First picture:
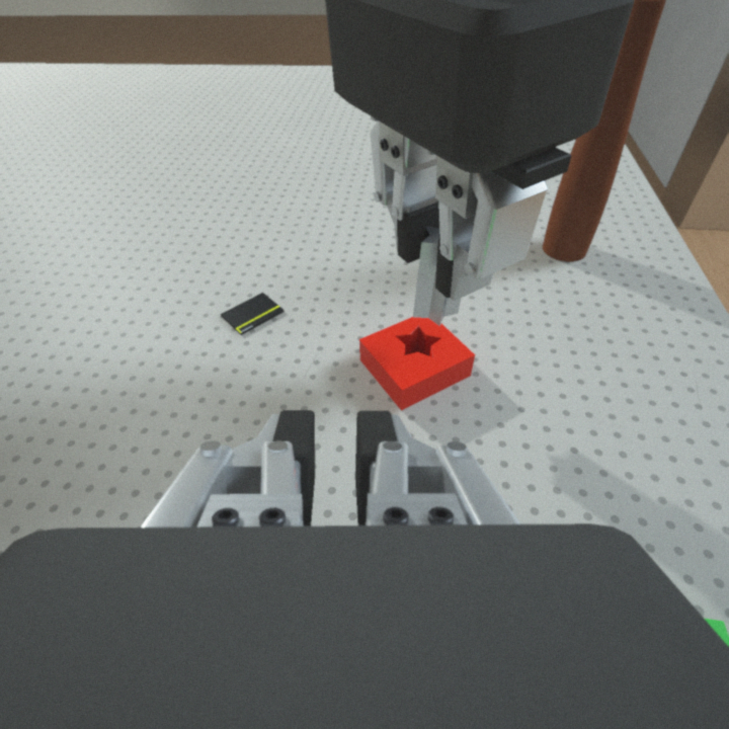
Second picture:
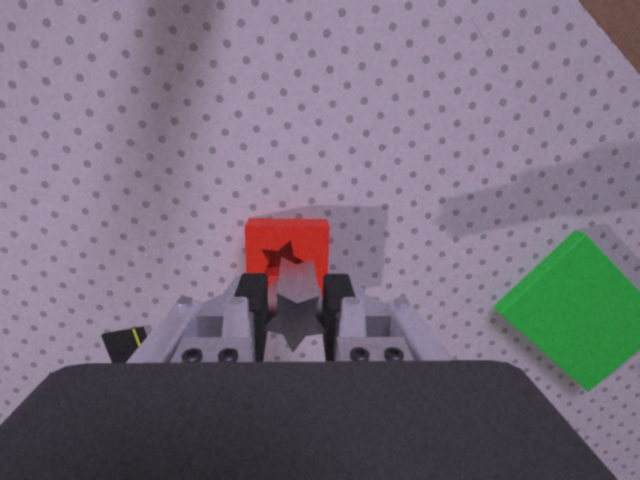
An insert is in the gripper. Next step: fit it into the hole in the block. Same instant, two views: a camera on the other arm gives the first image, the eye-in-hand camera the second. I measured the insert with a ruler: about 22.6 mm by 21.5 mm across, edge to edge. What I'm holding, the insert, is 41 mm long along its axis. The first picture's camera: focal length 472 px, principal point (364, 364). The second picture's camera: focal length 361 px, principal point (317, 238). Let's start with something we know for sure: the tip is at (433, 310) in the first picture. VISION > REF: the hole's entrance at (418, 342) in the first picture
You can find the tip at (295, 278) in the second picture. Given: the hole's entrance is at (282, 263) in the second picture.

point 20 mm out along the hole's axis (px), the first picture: (420, 313)
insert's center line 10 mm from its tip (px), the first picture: (436, 294)
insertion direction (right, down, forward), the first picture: [0.02, 0.68, 0.73]
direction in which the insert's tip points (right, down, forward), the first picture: [-0.02, 0.70, 0.71]
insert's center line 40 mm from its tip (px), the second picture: (295, 320)
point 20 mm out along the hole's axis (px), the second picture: (281, 279)
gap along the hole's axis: 26 mm
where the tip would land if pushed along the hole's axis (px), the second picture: (295, 258)
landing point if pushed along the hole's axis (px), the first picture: (429, 347)

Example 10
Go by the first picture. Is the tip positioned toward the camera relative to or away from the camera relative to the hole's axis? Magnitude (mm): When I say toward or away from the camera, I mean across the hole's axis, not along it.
toward, 3 mm

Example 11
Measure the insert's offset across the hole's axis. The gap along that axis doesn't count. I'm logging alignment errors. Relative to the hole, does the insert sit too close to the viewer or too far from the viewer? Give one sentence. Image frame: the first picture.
It sits too close to the viewer.

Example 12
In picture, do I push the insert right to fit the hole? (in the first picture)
No

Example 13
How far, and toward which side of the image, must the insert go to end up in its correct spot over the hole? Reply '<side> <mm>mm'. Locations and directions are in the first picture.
left 6mm

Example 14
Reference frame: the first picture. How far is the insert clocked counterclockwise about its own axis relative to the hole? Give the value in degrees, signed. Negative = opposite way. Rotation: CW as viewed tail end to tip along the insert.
-22

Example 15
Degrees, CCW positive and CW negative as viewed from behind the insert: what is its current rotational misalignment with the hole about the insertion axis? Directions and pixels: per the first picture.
-22°

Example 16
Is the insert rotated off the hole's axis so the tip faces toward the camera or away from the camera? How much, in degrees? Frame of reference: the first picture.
toward, 2°
